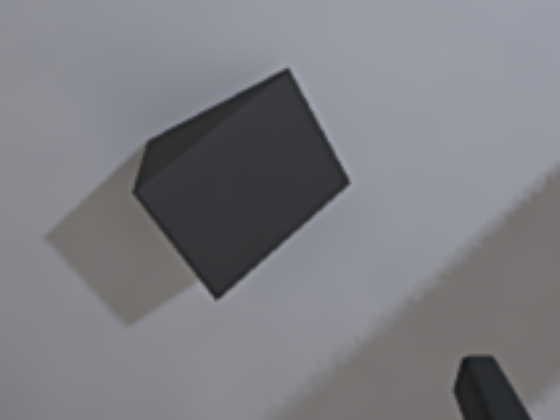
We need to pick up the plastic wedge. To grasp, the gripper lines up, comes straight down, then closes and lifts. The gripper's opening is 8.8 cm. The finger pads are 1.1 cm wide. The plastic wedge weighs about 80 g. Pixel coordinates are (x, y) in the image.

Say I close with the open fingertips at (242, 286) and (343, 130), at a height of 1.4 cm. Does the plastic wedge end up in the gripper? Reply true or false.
false
